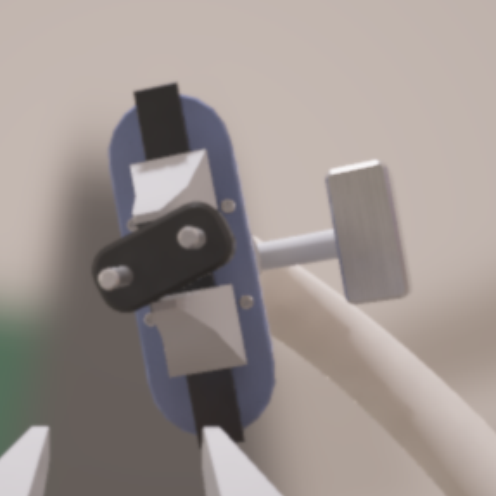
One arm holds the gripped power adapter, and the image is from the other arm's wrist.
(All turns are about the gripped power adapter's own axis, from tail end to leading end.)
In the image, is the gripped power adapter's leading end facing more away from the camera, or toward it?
Toward

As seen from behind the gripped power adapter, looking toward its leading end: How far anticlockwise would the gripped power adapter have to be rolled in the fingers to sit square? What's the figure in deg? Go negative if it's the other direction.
+17

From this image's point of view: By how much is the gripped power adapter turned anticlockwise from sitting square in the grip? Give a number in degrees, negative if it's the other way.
+17
